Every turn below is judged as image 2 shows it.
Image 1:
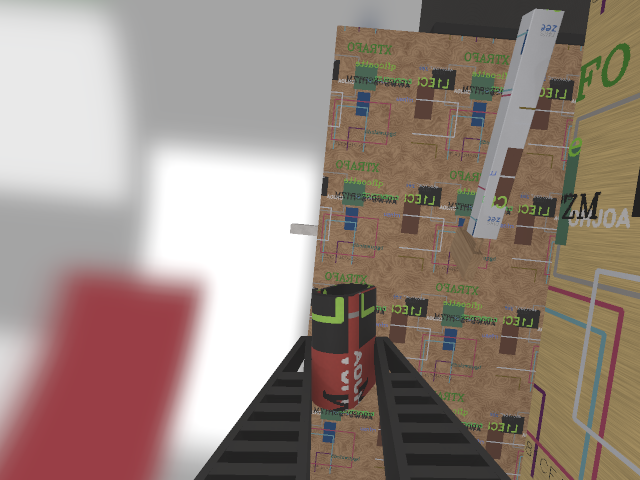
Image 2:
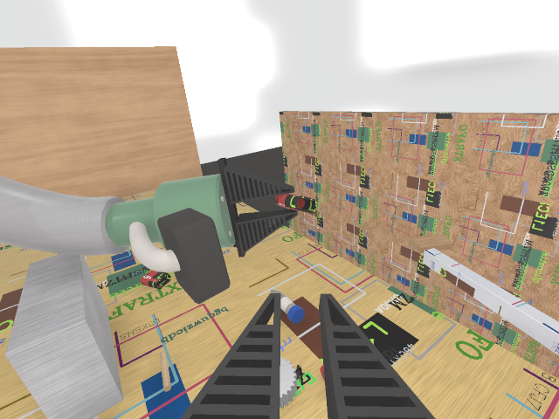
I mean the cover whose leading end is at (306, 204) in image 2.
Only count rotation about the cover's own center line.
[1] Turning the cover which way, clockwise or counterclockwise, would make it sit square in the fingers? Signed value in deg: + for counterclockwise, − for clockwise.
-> 27
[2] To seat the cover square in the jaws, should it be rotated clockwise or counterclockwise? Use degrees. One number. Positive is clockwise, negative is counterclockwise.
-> -27
